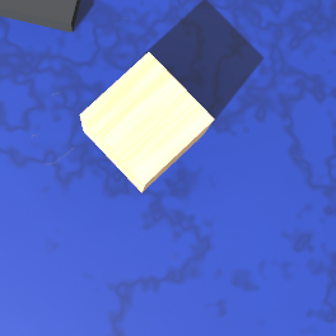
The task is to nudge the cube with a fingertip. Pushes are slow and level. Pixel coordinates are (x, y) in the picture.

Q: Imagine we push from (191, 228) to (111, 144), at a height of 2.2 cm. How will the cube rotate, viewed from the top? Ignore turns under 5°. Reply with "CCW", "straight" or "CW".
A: CW
